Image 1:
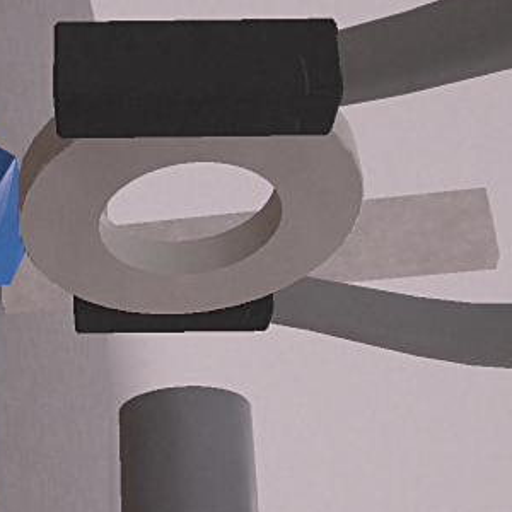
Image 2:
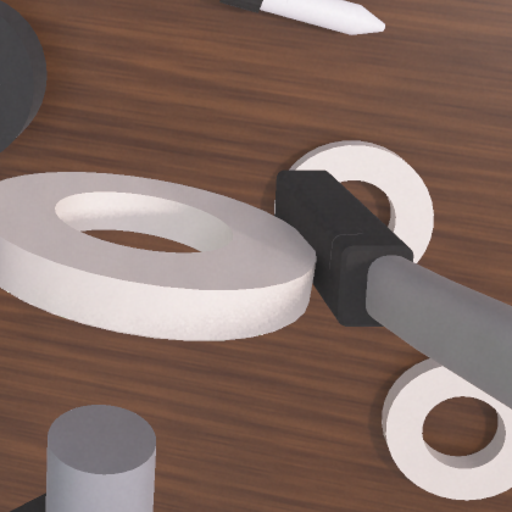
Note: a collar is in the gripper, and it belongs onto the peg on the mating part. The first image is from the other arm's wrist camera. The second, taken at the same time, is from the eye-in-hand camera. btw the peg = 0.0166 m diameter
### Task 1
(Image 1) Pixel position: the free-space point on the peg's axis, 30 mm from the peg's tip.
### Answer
(174, 204)
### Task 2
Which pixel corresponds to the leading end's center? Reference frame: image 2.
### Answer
(137, 260)
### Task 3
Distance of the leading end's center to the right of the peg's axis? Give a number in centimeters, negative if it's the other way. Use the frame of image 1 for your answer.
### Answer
+0.20
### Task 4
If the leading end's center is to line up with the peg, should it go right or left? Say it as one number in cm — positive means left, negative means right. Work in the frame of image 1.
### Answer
+0.20
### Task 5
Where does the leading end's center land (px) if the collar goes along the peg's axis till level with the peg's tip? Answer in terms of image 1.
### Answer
(201, 422)
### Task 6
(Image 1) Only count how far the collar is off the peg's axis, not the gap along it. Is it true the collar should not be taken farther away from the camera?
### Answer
Yes
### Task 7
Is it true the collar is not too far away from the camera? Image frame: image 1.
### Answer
No
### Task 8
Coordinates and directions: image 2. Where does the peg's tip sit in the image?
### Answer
(101, 437)
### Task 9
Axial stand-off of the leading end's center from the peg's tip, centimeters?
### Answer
2.96 cm
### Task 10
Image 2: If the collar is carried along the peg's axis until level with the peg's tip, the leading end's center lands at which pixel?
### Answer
(129, 447)
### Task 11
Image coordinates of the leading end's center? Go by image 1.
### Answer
(190, 222)
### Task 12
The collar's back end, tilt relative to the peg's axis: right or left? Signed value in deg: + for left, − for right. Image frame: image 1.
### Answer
+3
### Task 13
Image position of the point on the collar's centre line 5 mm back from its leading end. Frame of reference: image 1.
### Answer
(187, 194)
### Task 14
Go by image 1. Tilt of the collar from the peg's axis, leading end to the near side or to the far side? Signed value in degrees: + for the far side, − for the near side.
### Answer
-6
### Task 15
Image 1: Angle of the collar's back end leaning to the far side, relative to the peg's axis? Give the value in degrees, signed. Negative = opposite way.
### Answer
+6
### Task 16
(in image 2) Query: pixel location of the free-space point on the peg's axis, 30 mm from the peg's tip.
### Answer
(108, 250)
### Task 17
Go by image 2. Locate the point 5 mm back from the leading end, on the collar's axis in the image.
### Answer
(142, 227)
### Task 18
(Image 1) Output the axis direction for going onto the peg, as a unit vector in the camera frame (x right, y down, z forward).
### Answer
[0.02, 0.93, -0.37]
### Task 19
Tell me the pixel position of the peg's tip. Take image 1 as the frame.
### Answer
(184, 411)
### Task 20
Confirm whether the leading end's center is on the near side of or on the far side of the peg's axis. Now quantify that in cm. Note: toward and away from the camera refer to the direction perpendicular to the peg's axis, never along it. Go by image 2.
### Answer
Near side, 0.21 cm
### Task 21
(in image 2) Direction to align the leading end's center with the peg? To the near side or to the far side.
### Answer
Far side
